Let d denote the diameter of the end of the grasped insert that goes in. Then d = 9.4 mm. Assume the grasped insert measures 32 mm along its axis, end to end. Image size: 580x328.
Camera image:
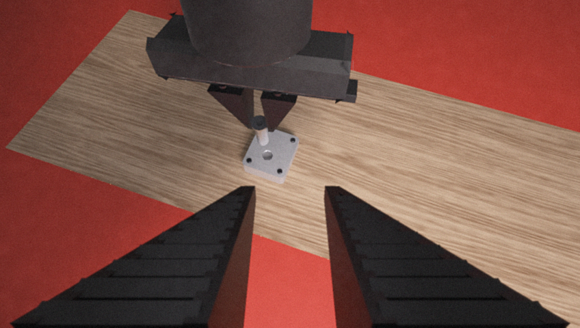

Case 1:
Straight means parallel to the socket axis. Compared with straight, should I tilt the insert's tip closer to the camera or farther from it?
Closer to the camera.
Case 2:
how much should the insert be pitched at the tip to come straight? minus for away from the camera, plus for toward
+6°
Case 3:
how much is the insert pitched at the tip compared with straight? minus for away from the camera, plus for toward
-6°
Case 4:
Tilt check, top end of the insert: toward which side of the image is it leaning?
Left
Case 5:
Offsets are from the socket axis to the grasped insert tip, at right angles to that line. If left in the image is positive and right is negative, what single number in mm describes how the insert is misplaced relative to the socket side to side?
+2.9 mm
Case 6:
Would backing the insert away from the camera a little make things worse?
Yes
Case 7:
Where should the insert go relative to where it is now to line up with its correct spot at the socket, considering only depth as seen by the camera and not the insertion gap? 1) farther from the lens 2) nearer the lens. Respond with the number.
2
